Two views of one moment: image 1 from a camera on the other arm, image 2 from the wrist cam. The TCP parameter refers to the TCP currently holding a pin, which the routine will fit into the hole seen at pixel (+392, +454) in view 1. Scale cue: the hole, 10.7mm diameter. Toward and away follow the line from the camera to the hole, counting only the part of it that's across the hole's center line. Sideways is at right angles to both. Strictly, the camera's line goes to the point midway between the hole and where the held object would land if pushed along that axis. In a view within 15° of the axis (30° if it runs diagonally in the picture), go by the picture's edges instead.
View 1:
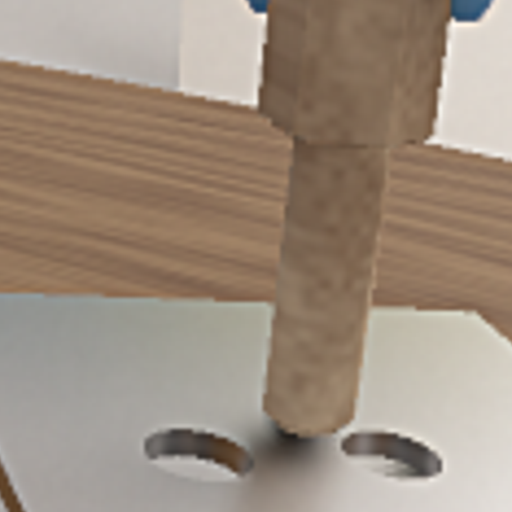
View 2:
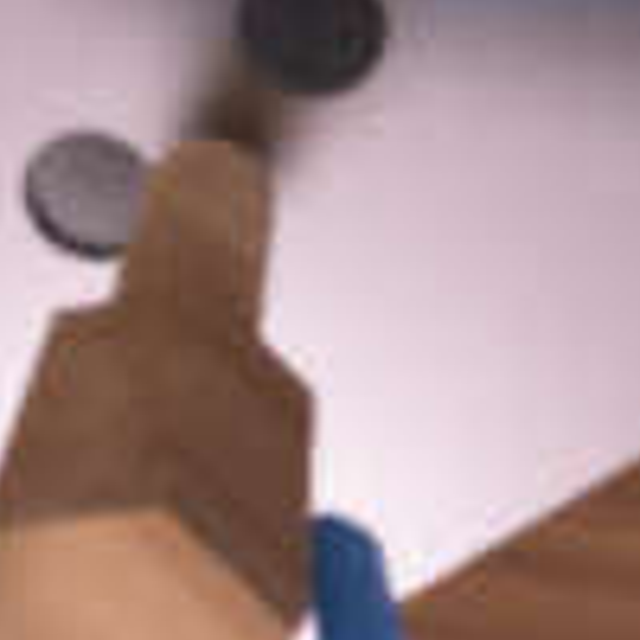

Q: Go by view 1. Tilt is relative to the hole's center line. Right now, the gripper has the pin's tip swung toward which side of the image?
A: Right
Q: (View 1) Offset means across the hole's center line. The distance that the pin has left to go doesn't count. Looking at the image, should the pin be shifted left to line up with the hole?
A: No
